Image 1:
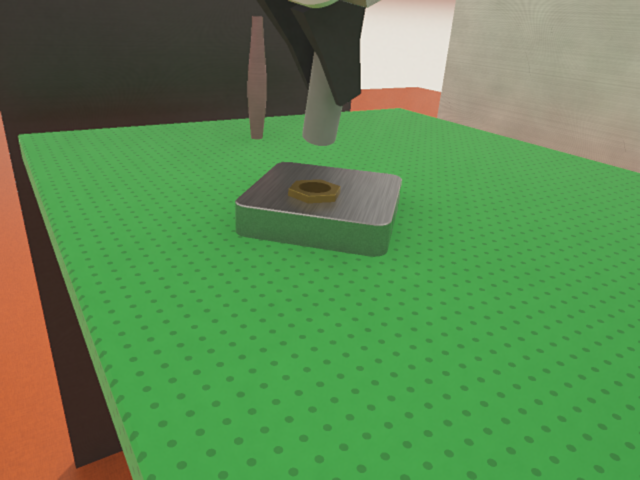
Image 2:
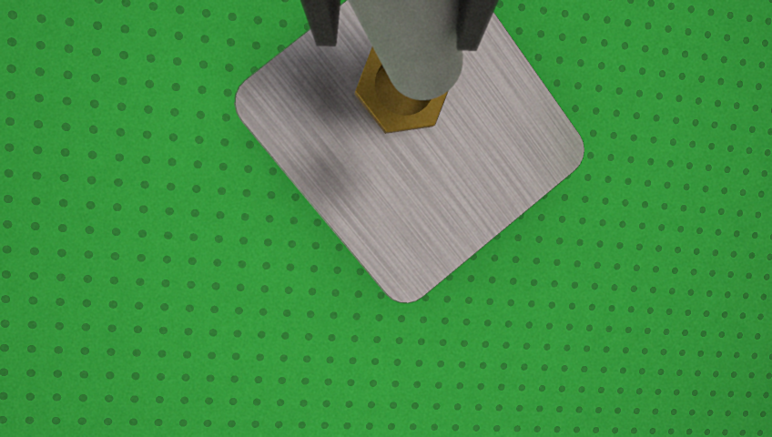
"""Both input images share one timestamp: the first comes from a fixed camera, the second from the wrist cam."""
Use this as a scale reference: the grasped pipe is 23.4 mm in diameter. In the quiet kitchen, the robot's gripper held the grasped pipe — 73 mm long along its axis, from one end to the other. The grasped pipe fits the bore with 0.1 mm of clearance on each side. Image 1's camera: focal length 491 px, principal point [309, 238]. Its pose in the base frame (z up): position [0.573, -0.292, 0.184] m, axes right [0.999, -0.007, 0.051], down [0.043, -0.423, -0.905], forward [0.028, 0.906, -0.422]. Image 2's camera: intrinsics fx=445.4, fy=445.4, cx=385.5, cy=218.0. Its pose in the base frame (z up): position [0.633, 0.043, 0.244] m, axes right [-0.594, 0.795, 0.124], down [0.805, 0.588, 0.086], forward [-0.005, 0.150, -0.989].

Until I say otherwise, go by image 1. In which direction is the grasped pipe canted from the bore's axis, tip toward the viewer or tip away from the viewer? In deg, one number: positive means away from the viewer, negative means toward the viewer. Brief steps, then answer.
If it were straight, the grasped pipe would be seen about 77° from end-on
It's seen about 58° from end-on
Its tail end leans 77 - 58 = 19° toward the viewer, so its tip points away from the viewer
Answer: 19
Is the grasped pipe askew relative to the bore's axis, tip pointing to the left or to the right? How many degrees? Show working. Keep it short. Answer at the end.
Tip at [319, 136]
30 mm back along its center line: [325, 96]
If it were straight, that would be at [321, 91]
The difference has a component of 4.5 px to the right
At about 1.52 px/mm, that's 4.5 / 1.52 = 3.0 mm
Its tail end leans asin(3.0 / 30) = 6° that way, so its tip points to the left
Answer: left, 6°
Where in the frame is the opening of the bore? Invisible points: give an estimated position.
[314, 187]
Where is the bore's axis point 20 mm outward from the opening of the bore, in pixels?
[316, 160]
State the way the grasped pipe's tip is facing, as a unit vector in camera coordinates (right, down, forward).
[-0.14, 0.71, 0.69]
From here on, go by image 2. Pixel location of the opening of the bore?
[404, 84]
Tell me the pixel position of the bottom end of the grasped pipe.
[424, 62]
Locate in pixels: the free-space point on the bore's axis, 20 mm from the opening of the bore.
[414, 72]
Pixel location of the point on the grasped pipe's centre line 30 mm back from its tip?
[411, 15]
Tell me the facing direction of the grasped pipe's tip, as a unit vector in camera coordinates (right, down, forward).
[0.19, 0.04, 0.98]
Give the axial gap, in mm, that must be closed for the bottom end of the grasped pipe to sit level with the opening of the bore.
36.8 mm
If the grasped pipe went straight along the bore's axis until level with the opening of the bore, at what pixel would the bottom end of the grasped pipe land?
[405, 87]
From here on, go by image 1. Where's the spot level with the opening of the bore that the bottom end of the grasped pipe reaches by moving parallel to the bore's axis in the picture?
[315, 187]
